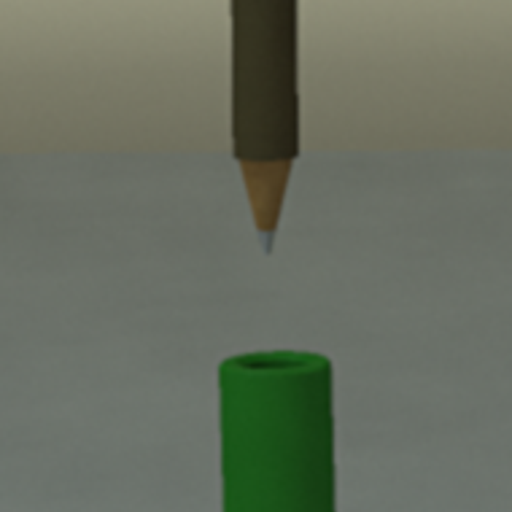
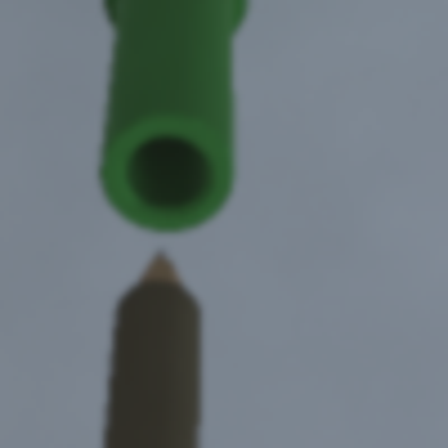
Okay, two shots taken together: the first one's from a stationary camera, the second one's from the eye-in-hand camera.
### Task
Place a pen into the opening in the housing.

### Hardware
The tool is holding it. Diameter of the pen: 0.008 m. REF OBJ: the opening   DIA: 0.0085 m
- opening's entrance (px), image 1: (275, 361)
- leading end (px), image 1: (266, 253)
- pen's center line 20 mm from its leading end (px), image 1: (265, 91)
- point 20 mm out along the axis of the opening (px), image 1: (270, 199)
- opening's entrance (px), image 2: (166, 175)
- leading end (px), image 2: (161, 251)
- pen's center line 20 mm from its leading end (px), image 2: (155, 364)
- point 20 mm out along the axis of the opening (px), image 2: (161, 280)
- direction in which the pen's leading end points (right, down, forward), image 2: [0.00, -0.35, 0.94]
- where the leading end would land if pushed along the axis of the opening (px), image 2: (165, 184)
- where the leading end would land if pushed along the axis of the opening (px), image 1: (269, 360)

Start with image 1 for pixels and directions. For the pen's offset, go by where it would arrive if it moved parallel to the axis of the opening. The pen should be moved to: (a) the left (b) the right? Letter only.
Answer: b
